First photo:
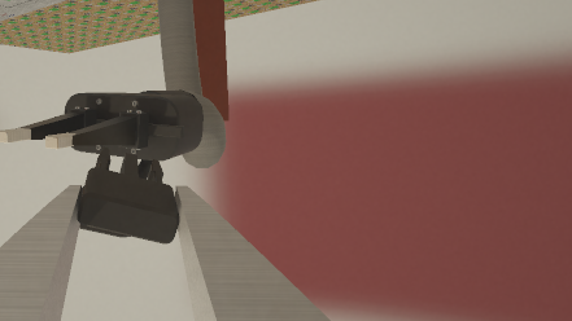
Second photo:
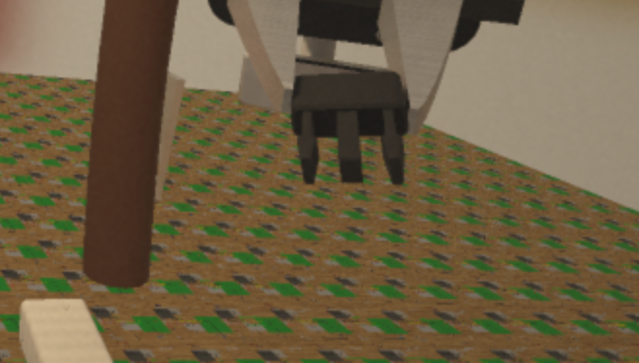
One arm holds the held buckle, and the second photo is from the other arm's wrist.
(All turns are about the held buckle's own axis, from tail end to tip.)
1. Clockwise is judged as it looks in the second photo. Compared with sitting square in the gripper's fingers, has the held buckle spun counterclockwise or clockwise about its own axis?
Counterclockwise
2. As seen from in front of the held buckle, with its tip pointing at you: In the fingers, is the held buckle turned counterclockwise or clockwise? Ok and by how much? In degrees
Counterclockwise, 14°
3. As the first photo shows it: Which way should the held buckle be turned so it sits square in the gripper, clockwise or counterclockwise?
Counterclockwise
